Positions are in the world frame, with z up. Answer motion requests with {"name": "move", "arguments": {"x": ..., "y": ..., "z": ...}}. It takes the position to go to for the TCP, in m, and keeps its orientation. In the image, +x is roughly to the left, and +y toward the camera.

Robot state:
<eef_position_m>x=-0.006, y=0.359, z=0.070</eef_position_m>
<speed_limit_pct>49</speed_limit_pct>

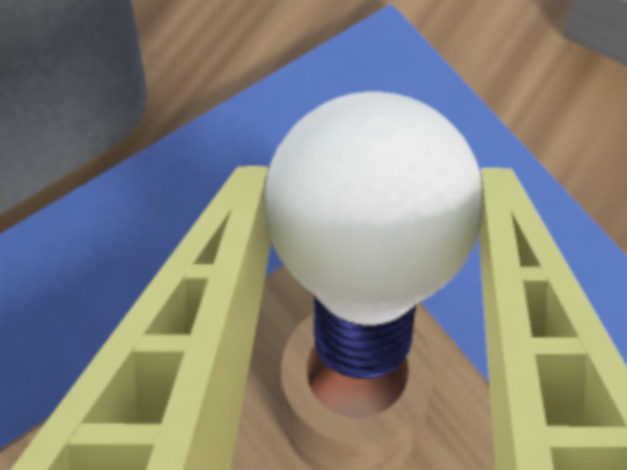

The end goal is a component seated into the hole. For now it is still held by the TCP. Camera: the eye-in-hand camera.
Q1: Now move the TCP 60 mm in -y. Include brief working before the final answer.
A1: Now at x=-0.006, y=0.359, z=0.070
Move by x=0.000, y=-0.060, z=0.000
x: -0.006 + 0.000 = -0.006
y: 0.359 - 0.060 = 0.299
z: 0.070 + 0.000 = 0.070
Answer: {"name": "move", "arguments": {"x": -0.006, "y": 0.299, "z": 0.070}}
